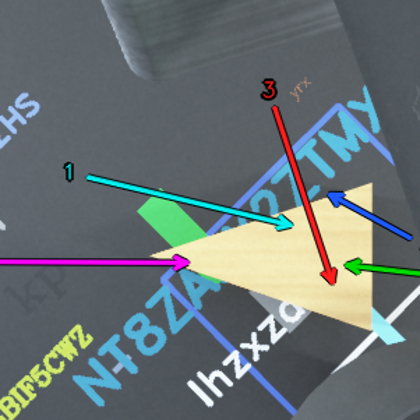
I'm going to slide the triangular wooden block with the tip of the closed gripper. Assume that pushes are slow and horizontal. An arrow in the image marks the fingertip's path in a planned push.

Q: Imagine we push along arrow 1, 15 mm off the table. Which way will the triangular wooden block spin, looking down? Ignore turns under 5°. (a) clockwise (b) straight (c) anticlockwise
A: b
